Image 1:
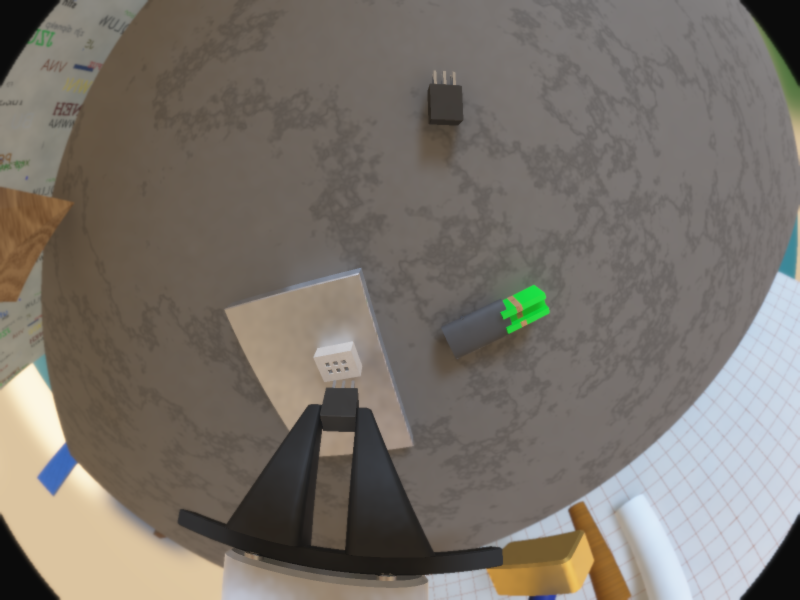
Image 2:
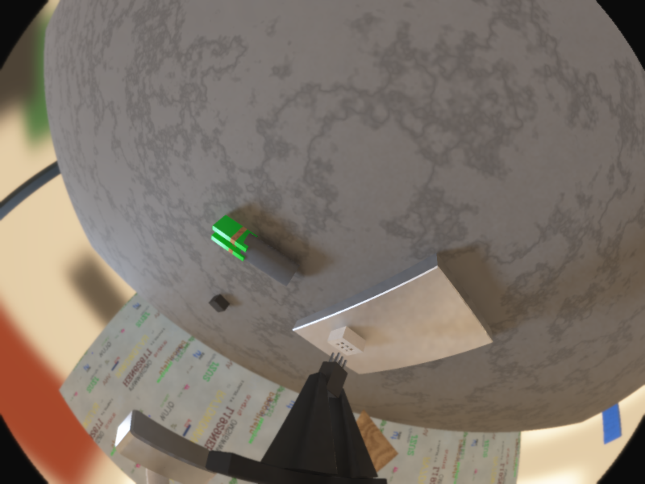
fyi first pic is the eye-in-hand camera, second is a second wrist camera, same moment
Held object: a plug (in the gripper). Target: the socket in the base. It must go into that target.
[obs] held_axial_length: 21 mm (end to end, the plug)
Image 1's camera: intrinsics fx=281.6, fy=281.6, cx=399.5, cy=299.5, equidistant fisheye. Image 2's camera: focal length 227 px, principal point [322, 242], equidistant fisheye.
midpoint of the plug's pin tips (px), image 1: [344, 385]
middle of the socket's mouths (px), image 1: [336, 367]
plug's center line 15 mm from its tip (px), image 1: [340, 412]
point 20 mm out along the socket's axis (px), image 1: [327, 399]
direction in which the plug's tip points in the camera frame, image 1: [-0.07, -0.37, 0.93]
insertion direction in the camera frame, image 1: [-0.02, -0.37, 0.93]
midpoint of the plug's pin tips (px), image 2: [339, 356]
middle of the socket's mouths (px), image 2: [344, 347]
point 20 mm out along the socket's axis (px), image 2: [333, 379]
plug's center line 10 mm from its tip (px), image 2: [333, 373]
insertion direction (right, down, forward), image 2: [0.33, -0.57, 0.75]
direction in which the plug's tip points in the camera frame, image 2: [0.36, -0.53, 0.77]
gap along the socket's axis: 8.5 mm
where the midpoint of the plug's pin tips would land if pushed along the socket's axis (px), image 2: [344, 343]
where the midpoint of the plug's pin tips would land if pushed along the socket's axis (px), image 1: [347, 372]
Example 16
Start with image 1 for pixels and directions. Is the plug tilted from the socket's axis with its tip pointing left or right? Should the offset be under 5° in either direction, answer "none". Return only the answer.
none
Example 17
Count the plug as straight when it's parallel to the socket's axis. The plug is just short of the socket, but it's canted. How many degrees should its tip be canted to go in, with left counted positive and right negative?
-3°
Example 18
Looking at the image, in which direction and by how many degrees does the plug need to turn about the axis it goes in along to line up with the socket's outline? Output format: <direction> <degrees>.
counterclockwise 15
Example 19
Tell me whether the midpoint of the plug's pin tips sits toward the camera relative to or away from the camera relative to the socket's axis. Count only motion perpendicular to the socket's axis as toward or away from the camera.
away
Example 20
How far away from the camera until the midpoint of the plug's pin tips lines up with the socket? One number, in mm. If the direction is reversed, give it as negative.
-1.0
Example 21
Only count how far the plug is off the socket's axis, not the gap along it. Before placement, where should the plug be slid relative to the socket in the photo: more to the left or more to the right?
It should be slid more to the left.
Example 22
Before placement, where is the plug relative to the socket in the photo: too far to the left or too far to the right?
It's too far to the right.
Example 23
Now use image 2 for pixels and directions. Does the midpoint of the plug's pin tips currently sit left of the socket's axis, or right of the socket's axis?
left
